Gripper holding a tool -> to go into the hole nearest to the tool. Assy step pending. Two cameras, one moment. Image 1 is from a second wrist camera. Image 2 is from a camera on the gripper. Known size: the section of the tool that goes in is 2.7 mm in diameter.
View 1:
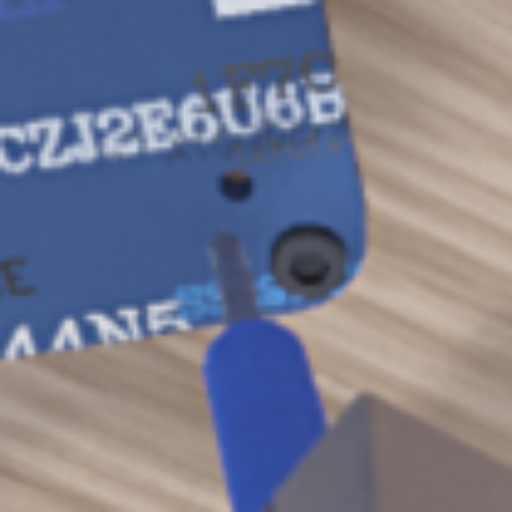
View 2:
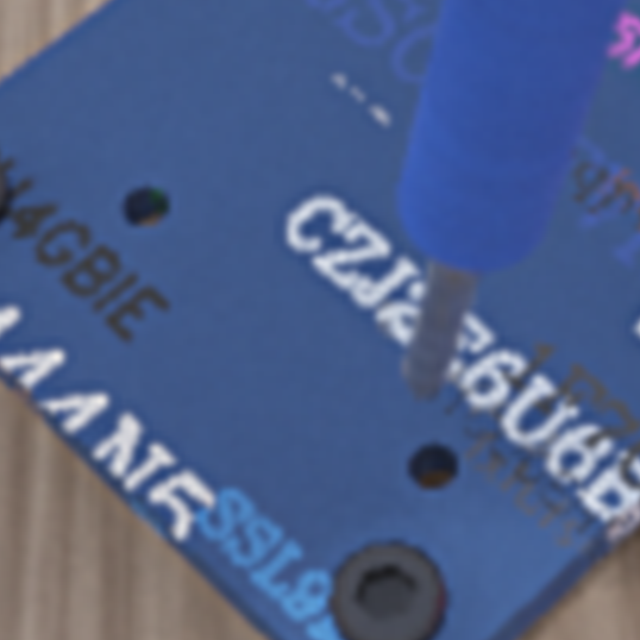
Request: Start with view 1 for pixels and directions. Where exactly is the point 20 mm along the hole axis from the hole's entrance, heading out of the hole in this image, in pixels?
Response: (222, 315)
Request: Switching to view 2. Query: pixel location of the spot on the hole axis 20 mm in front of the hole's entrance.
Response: (409, 296)
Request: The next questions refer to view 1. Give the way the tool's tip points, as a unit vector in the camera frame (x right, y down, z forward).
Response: [-0.20, -0.51, 0.84]
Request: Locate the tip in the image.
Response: (221, 230)
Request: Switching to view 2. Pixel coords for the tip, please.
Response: (417, 398)
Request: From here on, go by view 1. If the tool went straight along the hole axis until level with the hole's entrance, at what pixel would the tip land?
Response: (226, 185)
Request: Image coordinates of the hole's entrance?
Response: (236, 185)
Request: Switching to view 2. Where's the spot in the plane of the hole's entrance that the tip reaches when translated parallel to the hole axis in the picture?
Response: (425, 456)
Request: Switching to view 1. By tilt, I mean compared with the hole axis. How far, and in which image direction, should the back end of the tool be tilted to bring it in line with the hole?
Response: 8° to the left
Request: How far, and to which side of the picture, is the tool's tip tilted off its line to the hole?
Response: 8° to the left
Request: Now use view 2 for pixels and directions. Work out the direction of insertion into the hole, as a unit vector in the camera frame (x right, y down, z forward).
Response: [0.00, 0.53, 0.85]
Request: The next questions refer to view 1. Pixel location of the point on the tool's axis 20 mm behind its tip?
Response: (249, 341)
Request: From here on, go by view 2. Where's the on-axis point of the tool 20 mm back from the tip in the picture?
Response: (464, 238)
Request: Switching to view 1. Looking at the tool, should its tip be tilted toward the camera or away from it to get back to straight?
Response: toward
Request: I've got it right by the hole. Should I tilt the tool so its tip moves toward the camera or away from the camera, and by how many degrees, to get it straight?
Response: Tip toward the camera, 8°
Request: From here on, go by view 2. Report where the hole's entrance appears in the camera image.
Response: (433, 466)
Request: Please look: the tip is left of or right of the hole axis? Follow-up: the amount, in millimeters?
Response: Left, 0.3 mm
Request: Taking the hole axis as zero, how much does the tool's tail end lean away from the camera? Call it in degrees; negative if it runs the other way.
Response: -6
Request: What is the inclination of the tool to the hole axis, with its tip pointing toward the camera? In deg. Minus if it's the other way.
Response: -6
